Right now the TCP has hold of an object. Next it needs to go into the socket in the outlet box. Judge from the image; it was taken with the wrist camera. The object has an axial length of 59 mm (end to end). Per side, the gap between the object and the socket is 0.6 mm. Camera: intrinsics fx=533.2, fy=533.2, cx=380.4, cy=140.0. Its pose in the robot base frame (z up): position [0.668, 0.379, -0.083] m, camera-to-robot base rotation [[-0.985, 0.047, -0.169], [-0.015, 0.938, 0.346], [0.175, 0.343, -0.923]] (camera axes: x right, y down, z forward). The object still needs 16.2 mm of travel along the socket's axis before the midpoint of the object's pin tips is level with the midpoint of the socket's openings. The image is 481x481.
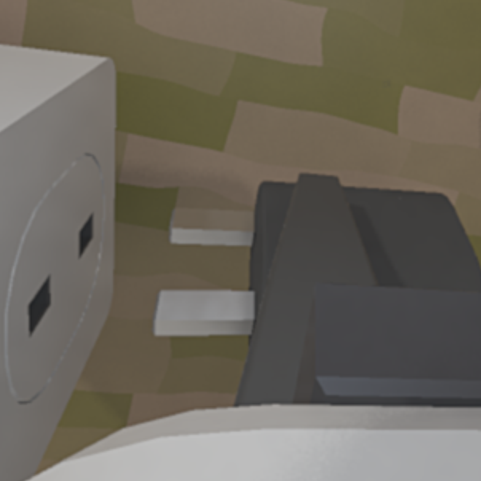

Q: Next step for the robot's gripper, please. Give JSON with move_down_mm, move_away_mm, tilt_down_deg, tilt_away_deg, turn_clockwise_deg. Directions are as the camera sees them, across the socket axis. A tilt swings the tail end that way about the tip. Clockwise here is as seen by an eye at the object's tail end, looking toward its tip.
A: {"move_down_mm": 1.0, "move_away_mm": -1.7, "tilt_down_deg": 1, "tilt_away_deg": -4, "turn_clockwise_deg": 14}
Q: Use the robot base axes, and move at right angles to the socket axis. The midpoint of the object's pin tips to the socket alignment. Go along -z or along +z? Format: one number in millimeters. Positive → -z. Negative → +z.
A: -2
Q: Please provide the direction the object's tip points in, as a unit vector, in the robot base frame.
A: [0.98, -0.17, 0.07]
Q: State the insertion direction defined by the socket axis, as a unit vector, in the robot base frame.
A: [0.99, -0.16, 0.00]
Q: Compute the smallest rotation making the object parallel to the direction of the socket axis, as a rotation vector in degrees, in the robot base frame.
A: [1, 4, 1]
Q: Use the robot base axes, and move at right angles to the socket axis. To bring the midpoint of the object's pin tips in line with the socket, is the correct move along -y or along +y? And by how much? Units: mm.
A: 0 mm
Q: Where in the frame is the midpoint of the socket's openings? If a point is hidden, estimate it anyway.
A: x=65, y=266
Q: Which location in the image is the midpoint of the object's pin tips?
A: x=163, y=264
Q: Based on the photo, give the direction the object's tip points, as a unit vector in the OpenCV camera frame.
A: [-0.95, -0.09, -0.29]
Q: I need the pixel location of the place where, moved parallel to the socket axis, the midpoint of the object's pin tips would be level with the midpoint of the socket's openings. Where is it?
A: x=69, y=260
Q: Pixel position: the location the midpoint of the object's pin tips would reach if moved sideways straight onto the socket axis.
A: x=161, y=270
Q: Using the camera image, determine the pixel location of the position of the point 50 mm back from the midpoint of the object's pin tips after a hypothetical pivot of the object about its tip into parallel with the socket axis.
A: x=416, y=276
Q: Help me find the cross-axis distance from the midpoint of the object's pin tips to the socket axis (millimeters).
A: 2 mm
